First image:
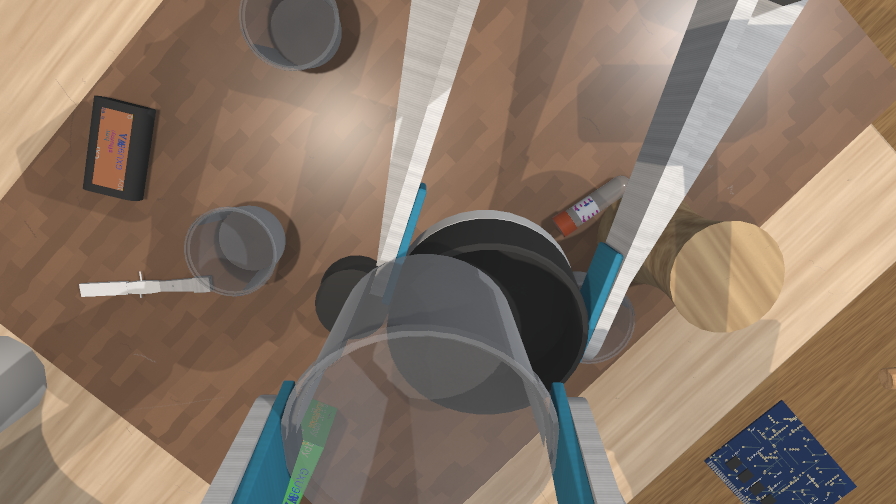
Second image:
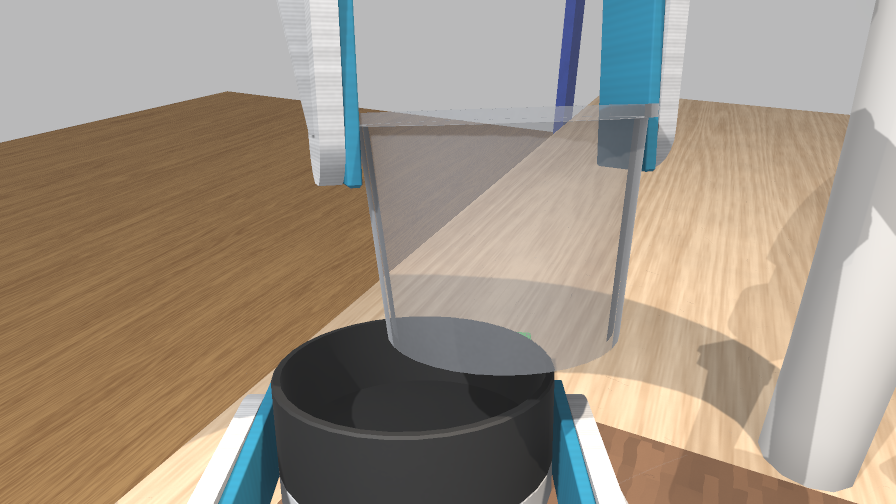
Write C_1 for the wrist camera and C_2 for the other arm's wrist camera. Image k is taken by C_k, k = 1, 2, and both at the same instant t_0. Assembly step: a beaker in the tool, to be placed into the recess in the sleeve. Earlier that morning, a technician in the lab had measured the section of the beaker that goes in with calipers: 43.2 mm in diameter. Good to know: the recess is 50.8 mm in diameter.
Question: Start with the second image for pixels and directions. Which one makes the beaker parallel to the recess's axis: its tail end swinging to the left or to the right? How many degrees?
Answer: right, 1 deg
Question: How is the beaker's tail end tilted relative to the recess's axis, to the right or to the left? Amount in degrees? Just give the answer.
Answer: left, 1 deg
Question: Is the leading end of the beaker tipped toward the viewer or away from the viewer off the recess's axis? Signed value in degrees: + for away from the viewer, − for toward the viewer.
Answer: 0
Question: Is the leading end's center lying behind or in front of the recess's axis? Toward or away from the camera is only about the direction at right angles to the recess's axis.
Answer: in front
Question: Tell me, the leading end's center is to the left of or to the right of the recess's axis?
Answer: right
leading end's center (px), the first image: [427, 331]
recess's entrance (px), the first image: [487, 335]
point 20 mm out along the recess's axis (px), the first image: [491, 382]
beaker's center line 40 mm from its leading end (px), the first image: [420, 448]
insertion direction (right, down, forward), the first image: [0.01, -0.42, 0.91]
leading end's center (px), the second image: [501, 325]
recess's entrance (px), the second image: [414, 362]
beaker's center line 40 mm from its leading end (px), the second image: [499, 109]
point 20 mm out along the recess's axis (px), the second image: [411, 263]
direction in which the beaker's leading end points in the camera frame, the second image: [0.03, 0.97, 0.23]
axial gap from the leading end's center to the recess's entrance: 0.77 cm
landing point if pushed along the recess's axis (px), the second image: [501, 363]
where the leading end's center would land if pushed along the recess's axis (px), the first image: [428, 315]
